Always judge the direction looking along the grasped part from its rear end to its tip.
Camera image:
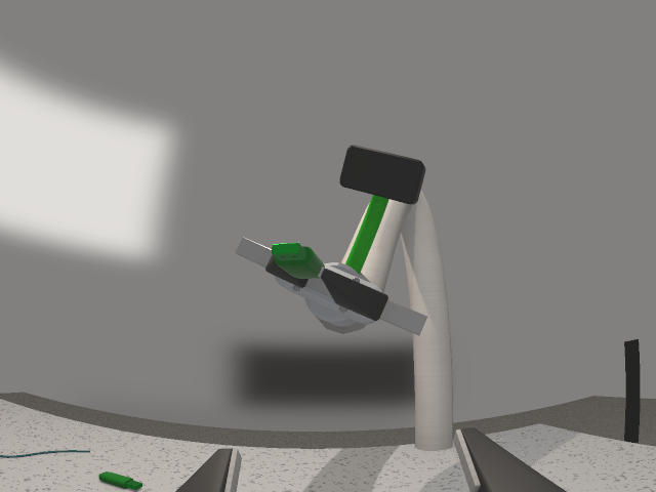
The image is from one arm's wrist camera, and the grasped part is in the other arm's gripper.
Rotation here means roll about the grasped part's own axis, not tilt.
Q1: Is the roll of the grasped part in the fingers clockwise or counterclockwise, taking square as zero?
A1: clockwise

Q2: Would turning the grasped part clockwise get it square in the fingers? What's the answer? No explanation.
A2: no
